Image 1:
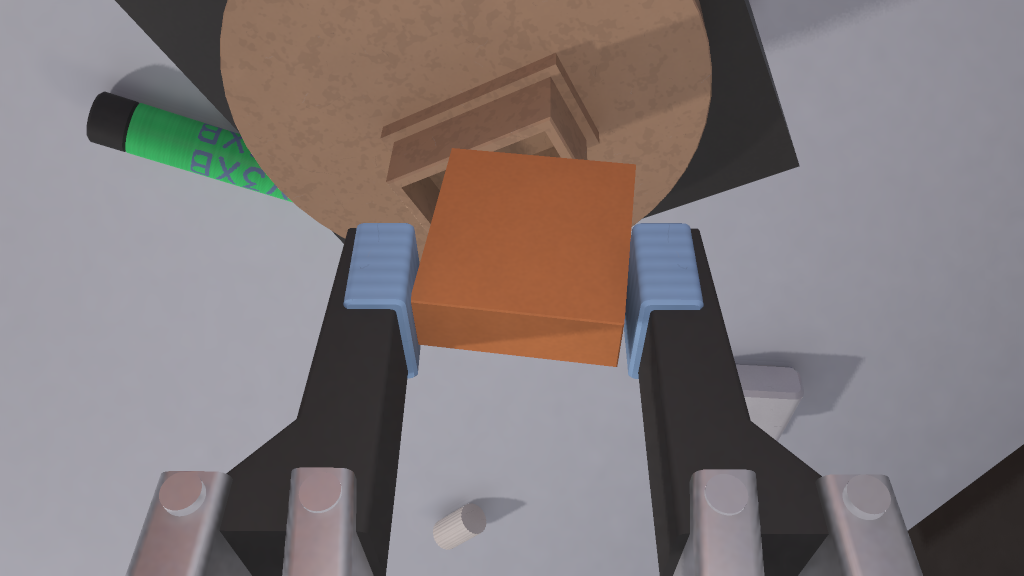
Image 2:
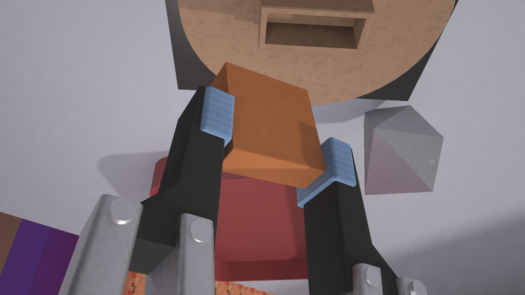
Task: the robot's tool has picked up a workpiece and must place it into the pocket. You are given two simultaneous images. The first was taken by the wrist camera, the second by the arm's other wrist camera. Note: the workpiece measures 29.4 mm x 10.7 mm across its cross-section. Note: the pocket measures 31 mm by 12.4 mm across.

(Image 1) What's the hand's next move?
Swing the workpiece's tail end 6° to the right and 4° toward the viewer, pivoting on its leading end. Twist it 27° anticlockwise, as seen from its tail end. Move the workpiece 9.9 mm to the left and 16.3 mm away from the viewer. Then guide it straight in.
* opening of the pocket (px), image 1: (486,182)
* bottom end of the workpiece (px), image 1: (542,179)
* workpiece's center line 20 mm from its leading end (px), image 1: (526,273)
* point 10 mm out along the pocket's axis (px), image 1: (483,218)
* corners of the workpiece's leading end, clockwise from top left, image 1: (452,147), (636,163), (629,210), (456,194)
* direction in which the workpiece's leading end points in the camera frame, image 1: [0.14, -0.78, 0.61]
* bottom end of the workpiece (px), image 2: (259,87)
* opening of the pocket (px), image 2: (314,31)
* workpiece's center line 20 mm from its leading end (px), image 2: (267,137)
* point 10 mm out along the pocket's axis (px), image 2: (315,52)
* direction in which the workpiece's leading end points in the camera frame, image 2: [-0.11, -0.81, 0.58]
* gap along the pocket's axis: 17.1 mm
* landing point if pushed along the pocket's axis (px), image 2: (260,50)
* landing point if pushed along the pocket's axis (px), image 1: (543,116)

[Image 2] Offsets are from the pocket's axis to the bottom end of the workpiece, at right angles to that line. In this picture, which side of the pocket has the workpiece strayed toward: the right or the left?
It has strayed toward the left.

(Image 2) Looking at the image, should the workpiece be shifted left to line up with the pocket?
No

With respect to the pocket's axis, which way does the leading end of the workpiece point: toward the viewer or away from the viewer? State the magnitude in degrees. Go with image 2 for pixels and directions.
toward, 1°

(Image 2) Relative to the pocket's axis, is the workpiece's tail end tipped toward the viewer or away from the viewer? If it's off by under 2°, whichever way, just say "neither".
neither
